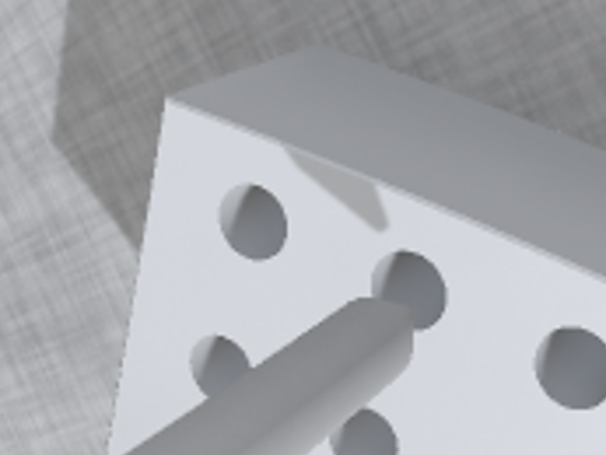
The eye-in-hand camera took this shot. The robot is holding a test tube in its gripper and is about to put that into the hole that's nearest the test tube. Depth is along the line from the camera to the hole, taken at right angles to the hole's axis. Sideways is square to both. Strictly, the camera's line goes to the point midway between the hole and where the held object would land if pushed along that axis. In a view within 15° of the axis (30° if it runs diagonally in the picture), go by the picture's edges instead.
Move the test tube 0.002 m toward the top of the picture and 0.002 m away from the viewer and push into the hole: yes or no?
Yes. It's already straight, so go ahead.

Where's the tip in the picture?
(404, 315)

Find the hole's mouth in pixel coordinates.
(408, 291)

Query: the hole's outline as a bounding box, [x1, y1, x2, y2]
[370, 250, 446, 331]

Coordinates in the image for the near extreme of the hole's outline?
(436, 268)

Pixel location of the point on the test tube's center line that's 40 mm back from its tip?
(249, 434)

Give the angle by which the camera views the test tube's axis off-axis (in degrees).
30 degrees

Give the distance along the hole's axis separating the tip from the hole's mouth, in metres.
0.009 m

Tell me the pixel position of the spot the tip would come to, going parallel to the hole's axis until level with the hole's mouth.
(430, 293)

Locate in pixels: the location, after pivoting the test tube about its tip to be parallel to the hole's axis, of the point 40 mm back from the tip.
(247, 442)
